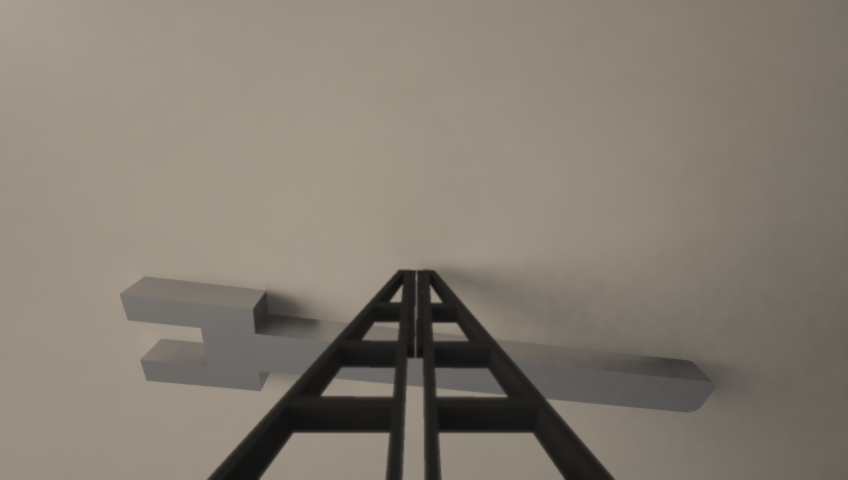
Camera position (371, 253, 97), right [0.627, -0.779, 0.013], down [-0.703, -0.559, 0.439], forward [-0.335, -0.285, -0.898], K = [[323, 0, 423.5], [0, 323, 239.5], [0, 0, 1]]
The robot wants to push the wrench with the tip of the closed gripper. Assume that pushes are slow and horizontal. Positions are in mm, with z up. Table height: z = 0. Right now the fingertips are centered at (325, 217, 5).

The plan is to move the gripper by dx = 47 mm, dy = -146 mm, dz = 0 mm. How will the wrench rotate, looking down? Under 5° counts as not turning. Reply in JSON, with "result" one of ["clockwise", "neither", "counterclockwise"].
{"result": "neither"}
